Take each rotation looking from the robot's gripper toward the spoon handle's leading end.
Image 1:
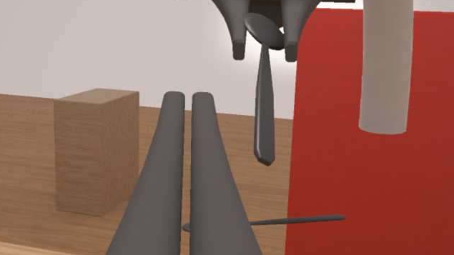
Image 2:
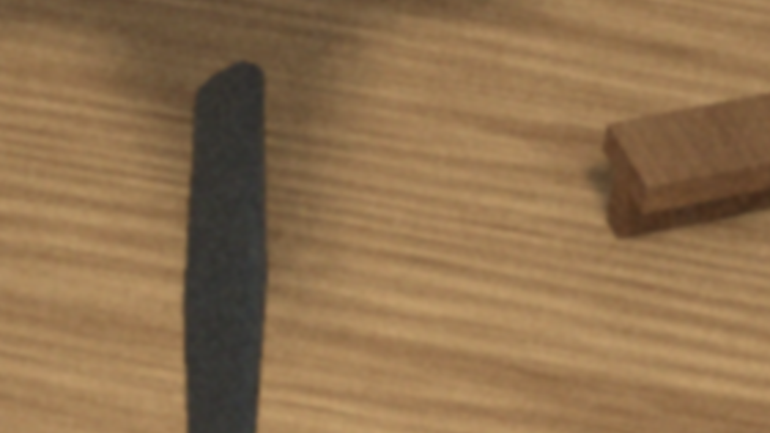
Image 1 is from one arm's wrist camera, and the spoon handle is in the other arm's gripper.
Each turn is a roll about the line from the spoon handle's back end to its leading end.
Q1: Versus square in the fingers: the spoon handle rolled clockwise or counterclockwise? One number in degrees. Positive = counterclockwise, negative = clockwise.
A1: 30
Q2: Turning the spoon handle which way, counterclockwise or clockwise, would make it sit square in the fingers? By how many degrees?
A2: 30 deg clockwise
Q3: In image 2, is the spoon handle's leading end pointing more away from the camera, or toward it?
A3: Away
